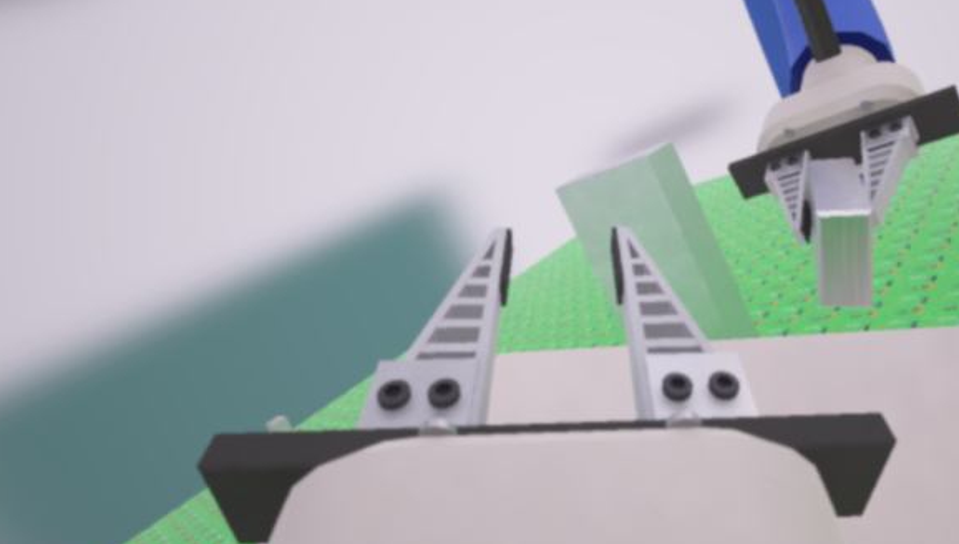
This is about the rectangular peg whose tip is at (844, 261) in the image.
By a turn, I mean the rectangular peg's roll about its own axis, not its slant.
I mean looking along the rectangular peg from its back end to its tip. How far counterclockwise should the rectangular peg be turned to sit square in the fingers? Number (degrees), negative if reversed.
-19

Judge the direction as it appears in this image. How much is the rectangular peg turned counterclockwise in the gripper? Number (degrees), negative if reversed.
-19

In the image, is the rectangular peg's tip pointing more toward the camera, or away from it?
toward
